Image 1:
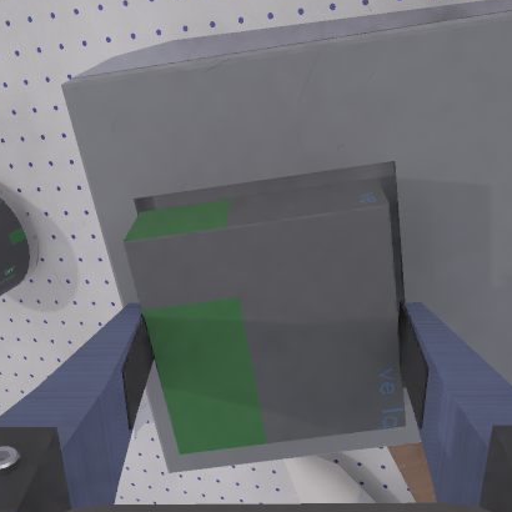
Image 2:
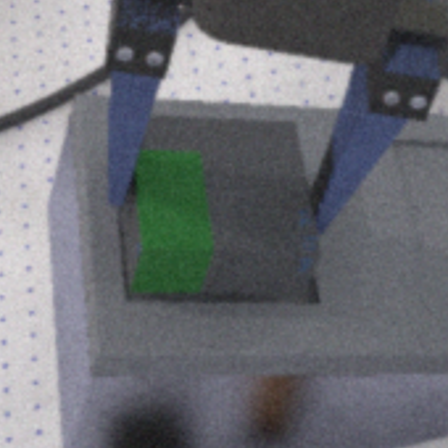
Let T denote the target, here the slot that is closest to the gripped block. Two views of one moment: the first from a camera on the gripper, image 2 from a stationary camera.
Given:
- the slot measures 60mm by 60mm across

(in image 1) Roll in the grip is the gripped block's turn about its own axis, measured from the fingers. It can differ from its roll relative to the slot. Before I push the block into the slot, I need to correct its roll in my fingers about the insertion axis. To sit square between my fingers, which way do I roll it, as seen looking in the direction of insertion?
Clockwise

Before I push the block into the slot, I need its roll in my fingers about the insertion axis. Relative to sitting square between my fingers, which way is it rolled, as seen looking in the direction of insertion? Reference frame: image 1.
Counterclockwise

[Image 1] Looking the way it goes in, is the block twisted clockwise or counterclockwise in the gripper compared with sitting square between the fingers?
It's twisted counterclockwise in the gripper.

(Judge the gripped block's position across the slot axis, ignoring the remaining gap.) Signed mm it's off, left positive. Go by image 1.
1.8 mm

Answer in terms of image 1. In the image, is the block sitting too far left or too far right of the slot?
Left

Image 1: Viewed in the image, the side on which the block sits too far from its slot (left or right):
Left
